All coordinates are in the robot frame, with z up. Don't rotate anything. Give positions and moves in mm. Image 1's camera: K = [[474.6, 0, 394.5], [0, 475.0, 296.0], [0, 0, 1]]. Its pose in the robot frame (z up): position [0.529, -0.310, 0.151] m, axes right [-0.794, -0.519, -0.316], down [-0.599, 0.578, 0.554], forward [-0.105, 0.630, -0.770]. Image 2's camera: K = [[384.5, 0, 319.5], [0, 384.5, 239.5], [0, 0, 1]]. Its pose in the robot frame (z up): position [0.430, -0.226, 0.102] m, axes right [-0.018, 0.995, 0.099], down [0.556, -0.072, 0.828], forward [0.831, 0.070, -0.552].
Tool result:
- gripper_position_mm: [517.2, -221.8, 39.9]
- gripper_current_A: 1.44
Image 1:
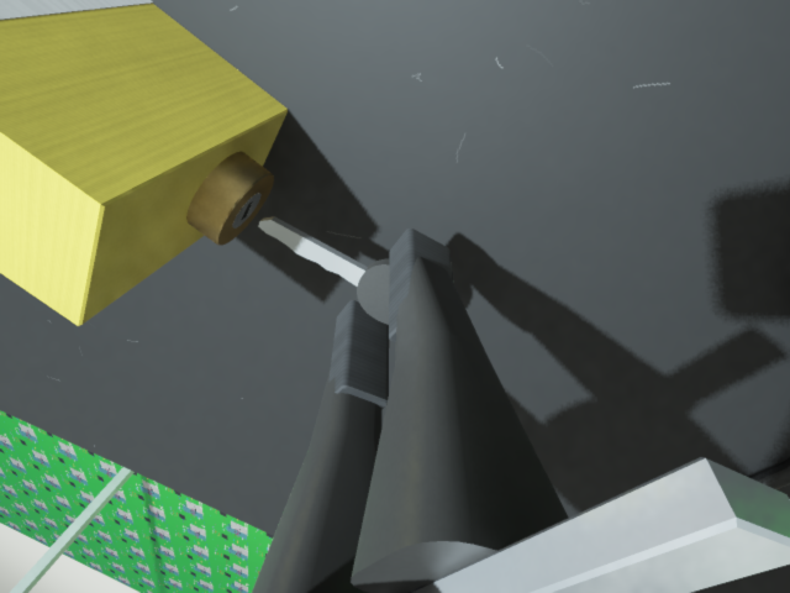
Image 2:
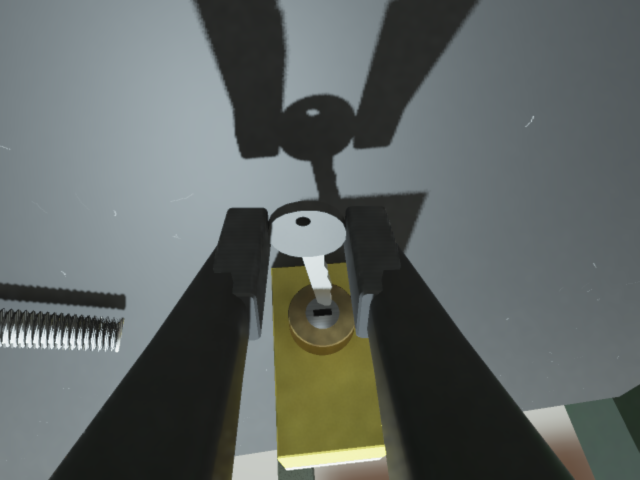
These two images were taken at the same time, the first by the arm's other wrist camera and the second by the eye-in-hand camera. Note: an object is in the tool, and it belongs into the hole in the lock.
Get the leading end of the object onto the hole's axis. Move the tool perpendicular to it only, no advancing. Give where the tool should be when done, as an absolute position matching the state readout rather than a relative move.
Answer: [517.2, -223.7, 41.7]
